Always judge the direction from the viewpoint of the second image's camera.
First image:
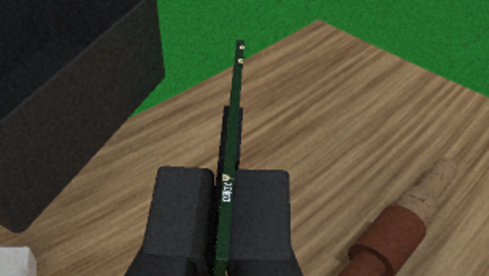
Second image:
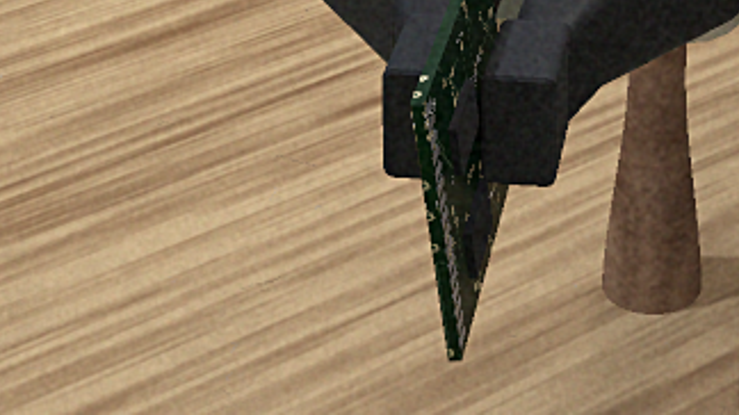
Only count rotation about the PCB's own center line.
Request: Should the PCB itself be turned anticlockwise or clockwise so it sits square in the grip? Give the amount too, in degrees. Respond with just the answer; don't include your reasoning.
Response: Clockwise, 7°
